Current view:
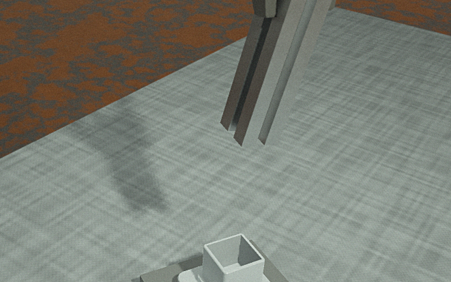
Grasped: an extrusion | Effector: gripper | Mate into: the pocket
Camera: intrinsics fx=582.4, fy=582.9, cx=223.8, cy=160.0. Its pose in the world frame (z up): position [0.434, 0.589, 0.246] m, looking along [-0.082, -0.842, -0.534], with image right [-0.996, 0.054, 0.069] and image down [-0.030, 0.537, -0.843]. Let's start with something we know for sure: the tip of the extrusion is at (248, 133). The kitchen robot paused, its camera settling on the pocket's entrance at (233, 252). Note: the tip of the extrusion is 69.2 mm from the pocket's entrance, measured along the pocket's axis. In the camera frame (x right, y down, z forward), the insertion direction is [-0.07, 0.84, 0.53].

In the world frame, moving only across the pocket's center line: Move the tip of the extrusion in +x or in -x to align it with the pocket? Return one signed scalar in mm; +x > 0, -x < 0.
1.5

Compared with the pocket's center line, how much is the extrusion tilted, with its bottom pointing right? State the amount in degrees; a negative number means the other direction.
-11.5

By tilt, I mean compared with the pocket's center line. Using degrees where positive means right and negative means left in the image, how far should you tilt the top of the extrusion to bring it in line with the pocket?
-11.5°

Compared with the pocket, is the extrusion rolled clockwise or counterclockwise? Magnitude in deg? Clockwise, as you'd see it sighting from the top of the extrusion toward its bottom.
0.0 degrees

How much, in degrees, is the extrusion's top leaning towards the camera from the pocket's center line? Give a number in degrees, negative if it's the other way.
-1.4

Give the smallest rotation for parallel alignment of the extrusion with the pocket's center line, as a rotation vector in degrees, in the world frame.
[0, 12, 0]

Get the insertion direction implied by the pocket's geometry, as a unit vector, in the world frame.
[0.00, 0.00, -1.00]

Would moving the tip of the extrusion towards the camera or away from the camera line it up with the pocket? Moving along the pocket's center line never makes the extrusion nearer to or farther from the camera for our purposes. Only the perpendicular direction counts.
towards
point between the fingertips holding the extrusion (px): (295, 13)
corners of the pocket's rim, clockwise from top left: (206, 245), (241, 234), (262, 259), (226, 271)
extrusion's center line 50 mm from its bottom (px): (283, 32)
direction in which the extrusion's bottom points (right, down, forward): [-0.27, 0.82, 0.51]
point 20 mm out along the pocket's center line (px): (237, 221)
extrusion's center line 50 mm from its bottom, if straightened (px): (259, 28)
